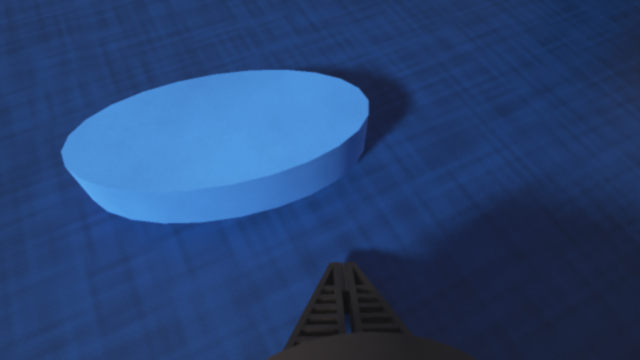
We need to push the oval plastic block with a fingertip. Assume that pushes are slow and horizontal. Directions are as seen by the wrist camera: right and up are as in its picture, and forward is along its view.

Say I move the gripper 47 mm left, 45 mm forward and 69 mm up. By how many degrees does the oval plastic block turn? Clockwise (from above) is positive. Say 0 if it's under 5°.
-35
